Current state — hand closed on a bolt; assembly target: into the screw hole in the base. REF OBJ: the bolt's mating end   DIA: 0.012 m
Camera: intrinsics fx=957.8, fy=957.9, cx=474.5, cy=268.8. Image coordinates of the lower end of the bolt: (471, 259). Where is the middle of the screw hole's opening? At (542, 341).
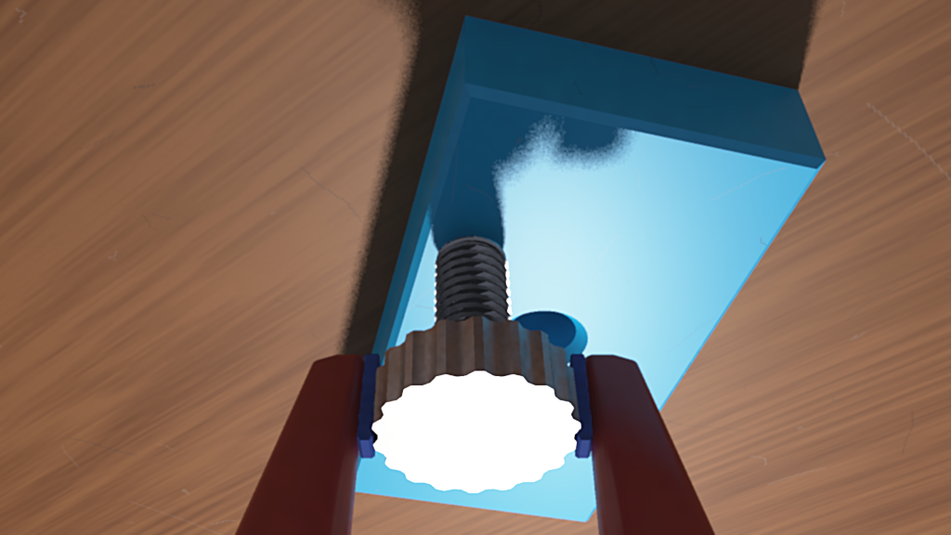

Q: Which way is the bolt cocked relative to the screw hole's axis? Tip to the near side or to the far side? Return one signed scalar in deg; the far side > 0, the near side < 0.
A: 0

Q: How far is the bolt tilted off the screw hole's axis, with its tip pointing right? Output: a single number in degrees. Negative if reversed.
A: -1

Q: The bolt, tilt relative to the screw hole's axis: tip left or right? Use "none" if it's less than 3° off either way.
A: none

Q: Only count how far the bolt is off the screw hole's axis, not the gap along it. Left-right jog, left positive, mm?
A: -11.8 mm

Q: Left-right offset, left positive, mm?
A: 11.8 mm

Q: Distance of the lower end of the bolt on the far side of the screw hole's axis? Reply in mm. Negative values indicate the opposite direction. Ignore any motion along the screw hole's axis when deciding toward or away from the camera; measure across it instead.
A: -23.6

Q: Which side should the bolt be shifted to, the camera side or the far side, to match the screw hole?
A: The far side, 23.6 mm.
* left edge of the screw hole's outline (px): (507, 342)
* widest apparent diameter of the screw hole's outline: 70 px
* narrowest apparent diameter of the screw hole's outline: 45 px
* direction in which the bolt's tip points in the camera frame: [-0.02, -0.71, 0.70]
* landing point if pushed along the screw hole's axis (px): (471, 251)
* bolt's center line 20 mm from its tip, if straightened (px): (470, 354)
